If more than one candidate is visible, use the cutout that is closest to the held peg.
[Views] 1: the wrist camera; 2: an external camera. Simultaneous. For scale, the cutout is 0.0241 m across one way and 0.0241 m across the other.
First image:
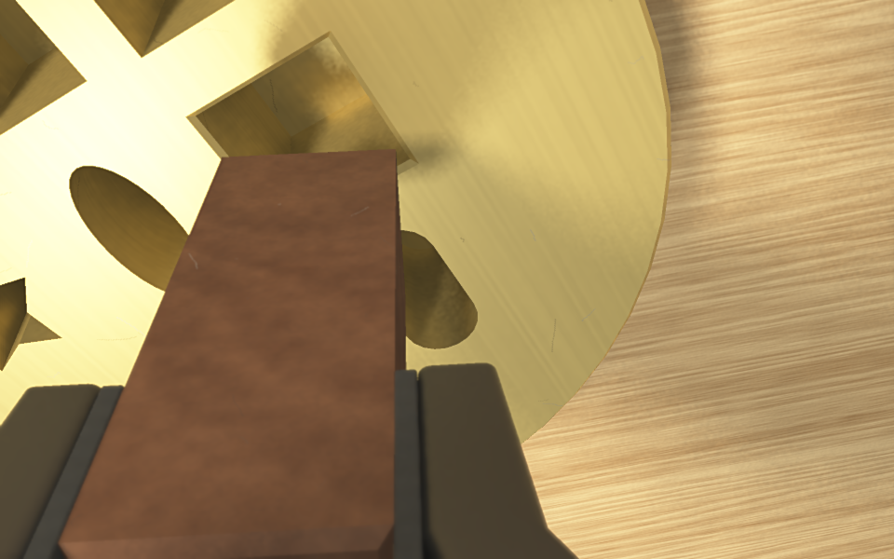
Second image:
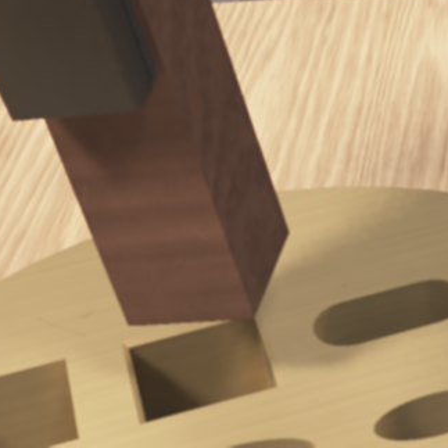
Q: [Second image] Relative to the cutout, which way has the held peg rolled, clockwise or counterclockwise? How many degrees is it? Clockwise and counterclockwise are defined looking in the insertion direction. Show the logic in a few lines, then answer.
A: Across its tip, its midline runs from x=157, y=286 to x=268, y=279
Matched to the cutout, that would run from x=155, y=304 to x=269, y=262
So it's rolled about 27° clockwise
So: Clockwise, 27 deg
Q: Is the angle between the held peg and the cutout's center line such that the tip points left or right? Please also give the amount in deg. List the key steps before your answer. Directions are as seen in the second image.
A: Tip at x=212, y=283
30 mm back along its center line: x=162, y=147
If it were straight, that would be at x=181, y=140
The difference has a component of 20.8 px left
At about 5.94 px/mm, that's 20.8 / 5.94 = 3.5 mm
Its rear end leans asin(3.5 / 30) = 7° that way, so its tip points right
So: Right, 7 deg
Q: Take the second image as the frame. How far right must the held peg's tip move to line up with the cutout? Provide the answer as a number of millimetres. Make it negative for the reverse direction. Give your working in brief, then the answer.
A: Tip at x=212, y=283, cutout at x=200, y=362
Gap along the axis ≈ 16.9 mm
Pushed straight in, it lands at x=228, y=358
Its miss has a component of 28.2 px right
Scale that way ≈ 5.55 px/mm
Offset = 28.2 / 5.55 = 5.1 mm
So: -5.1
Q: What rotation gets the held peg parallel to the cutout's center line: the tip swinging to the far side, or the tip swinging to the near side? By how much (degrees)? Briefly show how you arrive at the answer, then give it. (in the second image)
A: If it were straight, the held peg would be seen about 56° from end-on
It's seen about 56° from end-on
Its rear end leans 56 - 56 = 0°
So: 0 deg
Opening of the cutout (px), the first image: x=306, y=141
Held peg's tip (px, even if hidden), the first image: x=318, y=225
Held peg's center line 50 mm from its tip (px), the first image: x=279, y=467
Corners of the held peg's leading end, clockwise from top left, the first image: x=233, y=161, x=387, y=153, x=396, y=284, x=255, y=291
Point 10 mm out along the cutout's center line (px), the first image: x=305, y=173
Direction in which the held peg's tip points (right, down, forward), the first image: [-0.05, -0.52, 0.85]
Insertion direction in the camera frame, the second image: [0.10, 0.88, 0.47]
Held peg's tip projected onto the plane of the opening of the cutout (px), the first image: x=318, y=167
